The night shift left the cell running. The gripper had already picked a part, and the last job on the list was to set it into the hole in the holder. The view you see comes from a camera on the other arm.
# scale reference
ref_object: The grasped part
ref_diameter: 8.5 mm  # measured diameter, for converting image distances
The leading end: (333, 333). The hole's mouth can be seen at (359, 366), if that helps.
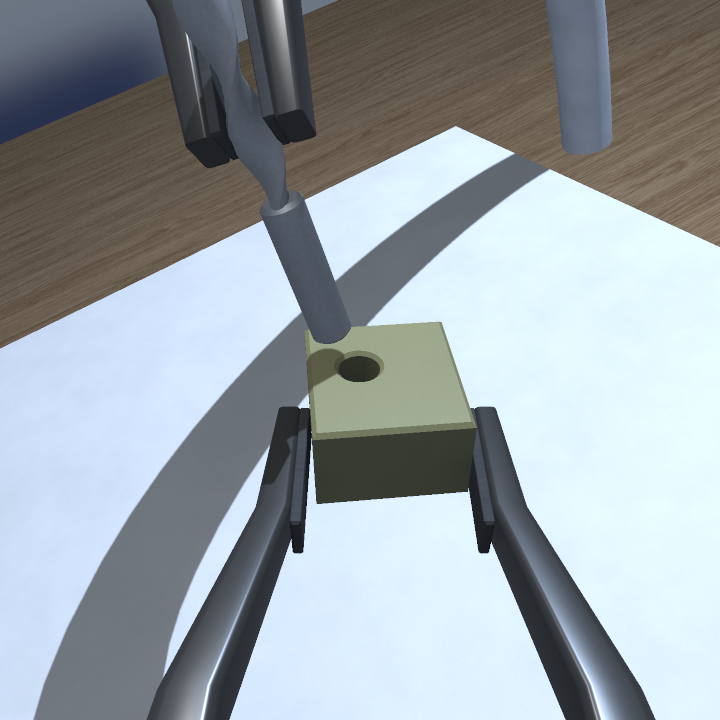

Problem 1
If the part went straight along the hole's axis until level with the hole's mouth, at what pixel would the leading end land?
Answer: (333, 354)

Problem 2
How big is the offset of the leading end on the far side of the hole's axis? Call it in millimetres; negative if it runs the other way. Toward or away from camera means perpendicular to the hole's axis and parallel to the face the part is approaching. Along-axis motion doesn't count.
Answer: 4.1

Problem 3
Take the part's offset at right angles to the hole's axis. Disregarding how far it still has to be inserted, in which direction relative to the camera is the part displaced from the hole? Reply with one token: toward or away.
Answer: away

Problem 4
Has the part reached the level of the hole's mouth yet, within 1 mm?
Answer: no

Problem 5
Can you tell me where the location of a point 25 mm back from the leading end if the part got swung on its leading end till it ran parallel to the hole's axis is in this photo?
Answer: (329, 225)

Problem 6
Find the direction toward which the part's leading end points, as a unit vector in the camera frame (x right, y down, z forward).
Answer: [0.29, 0.75, 0.60]

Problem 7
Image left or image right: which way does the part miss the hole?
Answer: Image left

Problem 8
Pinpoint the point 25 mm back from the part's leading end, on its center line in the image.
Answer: (291, 230)

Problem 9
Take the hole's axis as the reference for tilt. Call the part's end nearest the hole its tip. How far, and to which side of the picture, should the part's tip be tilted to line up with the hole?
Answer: 17° to the left

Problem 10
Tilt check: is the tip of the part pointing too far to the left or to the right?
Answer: right

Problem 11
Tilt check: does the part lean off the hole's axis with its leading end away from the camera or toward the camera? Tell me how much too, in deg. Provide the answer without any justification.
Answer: 1 deg toward

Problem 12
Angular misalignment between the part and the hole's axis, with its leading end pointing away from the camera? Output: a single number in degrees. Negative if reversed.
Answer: -1

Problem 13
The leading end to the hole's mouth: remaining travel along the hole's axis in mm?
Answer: 5.4 mm

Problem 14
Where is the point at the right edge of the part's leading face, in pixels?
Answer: (348, 329)

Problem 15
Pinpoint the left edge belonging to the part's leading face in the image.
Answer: (317, 337)
